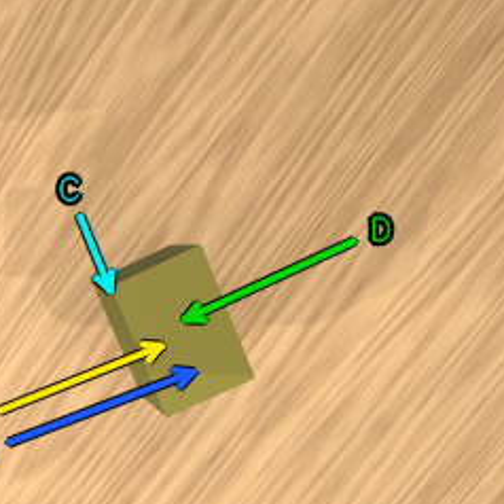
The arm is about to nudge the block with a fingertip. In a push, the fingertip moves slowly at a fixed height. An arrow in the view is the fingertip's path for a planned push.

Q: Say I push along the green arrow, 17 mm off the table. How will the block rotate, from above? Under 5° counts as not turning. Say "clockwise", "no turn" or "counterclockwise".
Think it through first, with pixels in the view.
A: The push goes from (353, 241) to (185, 319).
In the view, it goes mostly left.
The center of mass is at (168, 327).
The push's line passes through the center of mass.
Pushing left, through the center of mass, slides it with almost no turn.
Answer: no turn
